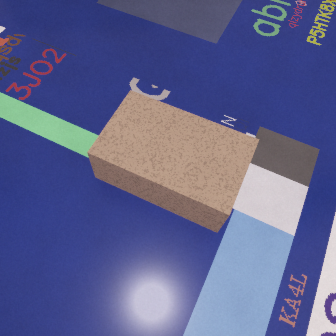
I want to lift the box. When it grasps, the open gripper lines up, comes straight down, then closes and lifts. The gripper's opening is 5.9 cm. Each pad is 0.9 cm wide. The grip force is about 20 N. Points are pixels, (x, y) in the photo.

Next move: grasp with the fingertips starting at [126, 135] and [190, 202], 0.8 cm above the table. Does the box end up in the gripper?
No.
